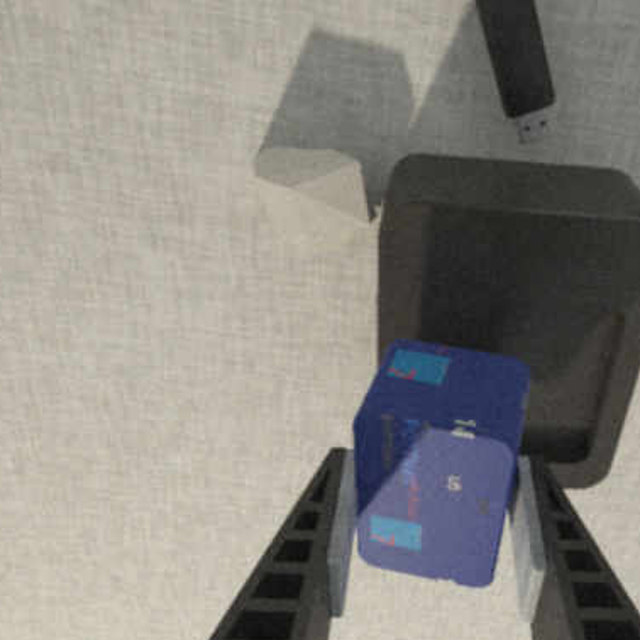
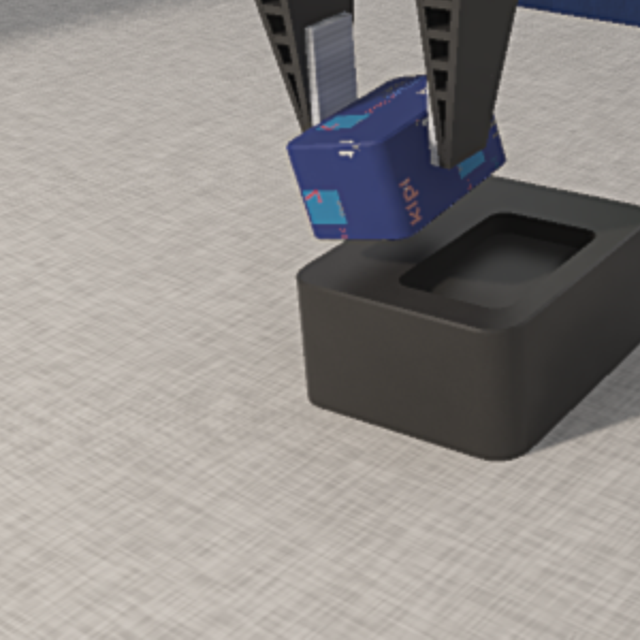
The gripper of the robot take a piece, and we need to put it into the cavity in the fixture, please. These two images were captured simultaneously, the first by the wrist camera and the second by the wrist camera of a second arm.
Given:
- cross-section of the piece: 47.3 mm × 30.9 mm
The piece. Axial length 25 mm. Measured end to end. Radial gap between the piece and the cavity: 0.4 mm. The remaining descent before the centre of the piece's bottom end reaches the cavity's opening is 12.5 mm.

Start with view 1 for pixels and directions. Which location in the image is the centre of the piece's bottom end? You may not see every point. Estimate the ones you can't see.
(452, 429)

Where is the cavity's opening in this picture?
(543, 389)

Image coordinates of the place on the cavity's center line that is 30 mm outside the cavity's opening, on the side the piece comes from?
(563, 473)

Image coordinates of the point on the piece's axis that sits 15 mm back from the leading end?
(438, 476)

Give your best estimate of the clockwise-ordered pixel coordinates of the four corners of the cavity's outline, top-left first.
(490, 297), (630, 305), (587, 464), (470, 459)

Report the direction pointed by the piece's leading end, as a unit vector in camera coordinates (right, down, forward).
[0.18, -0.62, 0.76]

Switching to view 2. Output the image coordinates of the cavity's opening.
(500, 256)

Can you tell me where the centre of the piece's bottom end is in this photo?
(413, 199)

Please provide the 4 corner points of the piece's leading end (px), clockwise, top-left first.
(311, 240), (419, 163), (510, 160), (407, 240)

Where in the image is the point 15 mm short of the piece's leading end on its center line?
(397, 143)

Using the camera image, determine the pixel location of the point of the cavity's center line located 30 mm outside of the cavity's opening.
(495, 142)

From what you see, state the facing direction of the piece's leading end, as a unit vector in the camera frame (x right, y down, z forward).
[0.24, 0.92, 0.30]

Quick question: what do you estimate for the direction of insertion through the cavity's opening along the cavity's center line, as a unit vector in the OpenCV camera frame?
[0.03, 0.94, 0.35]

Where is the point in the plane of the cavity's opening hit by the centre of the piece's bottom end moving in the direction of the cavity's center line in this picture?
(416, 245)

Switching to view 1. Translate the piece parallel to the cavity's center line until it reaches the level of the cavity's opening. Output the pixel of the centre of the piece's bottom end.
(451, 397)

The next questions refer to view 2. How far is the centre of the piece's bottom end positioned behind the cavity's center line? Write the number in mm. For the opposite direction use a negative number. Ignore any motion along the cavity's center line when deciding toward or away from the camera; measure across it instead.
+9.5

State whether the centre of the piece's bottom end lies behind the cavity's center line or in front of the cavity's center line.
Behind

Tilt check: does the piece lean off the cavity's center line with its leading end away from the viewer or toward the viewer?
Toward

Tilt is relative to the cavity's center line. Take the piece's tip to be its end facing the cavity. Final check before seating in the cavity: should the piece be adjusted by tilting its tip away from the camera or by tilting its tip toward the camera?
It should be adjusted by tilting its tip 3° away from the camera.

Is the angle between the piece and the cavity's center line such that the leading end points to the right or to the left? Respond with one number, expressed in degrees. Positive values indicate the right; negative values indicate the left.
+12

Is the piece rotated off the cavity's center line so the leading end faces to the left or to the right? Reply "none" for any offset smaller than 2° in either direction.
Right

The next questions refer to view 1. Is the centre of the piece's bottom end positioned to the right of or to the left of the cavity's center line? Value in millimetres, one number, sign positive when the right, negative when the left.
-22.7

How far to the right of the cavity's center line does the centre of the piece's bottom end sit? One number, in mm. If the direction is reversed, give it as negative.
-22.7

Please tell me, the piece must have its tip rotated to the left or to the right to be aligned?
To the left.

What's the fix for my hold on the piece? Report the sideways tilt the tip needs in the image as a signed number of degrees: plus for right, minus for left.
-13°
